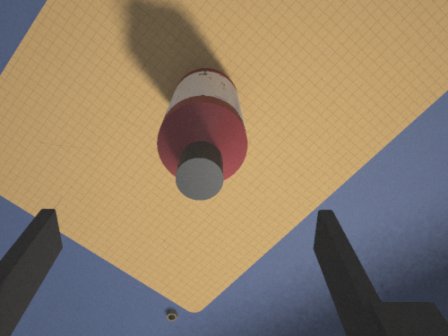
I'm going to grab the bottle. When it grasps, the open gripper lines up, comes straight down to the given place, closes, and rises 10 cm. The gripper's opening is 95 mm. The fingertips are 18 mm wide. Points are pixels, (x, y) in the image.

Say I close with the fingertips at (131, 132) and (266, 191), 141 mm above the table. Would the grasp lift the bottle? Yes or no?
Yes
